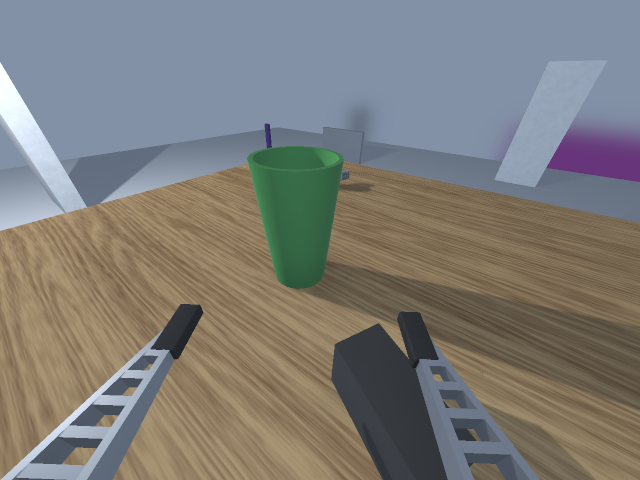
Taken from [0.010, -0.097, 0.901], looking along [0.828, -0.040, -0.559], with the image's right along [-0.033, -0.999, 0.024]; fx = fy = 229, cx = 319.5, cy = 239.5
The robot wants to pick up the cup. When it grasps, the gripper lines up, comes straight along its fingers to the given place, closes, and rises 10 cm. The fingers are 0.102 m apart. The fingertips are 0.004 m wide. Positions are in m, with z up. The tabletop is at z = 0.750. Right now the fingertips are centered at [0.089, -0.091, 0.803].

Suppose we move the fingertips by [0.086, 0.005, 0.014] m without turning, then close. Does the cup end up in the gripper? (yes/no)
yes

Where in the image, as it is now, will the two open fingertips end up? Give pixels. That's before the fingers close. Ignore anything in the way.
[234, 209] and [361, 214]

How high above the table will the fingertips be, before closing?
0.067 m

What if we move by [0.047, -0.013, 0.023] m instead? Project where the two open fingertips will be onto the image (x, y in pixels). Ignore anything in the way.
[242, 225] and [402, 230]

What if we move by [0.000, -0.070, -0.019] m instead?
[332, 329] and [508, 335]

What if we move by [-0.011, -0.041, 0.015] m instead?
[276, 305] and [501, 313]

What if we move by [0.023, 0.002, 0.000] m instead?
[214, 277] and [382, 283]

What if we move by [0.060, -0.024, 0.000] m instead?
[266, 243] and [404, 247]

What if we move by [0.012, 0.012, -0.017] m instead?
[198, 311] and [366, 317]

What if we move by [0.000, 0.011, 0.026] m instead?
[163, 271] and [386, 278]
